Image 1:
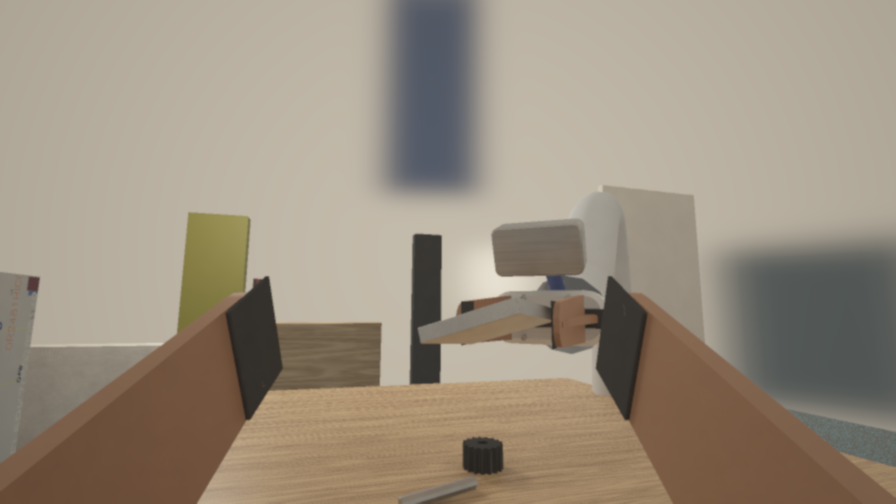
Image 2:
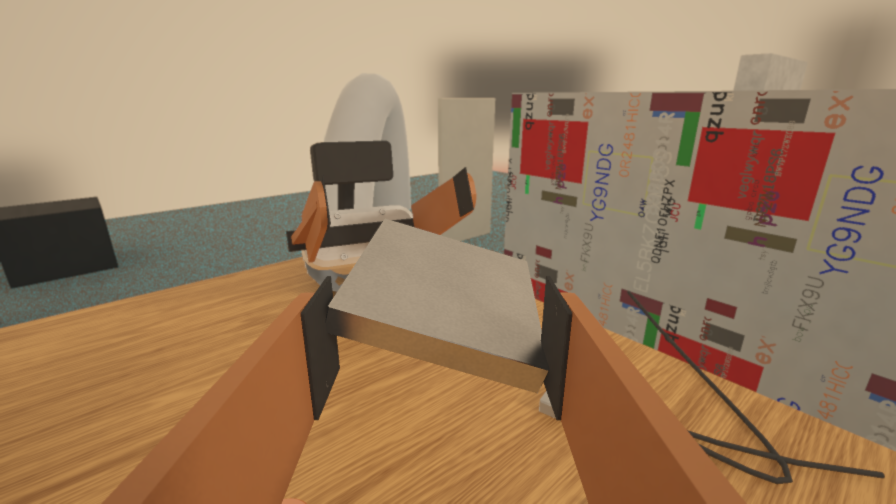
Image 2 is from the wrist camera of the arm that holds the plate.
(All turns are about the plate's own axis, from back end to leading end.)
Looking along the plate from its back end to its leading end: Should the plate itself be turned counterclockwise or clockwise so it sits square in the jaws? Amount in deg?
Counterclockwise, 16°
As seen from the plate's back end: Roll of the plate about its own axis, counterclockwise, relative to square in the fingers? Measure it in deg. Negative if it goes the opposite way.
-16
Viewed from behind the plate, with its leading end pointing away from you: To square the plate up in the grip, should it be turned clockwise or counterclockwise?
Counterclockwise
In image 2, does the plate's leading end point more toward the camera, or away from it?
Away
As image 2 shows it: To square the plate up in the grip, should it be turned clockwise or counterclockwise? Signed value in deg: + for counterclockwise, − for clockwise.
16
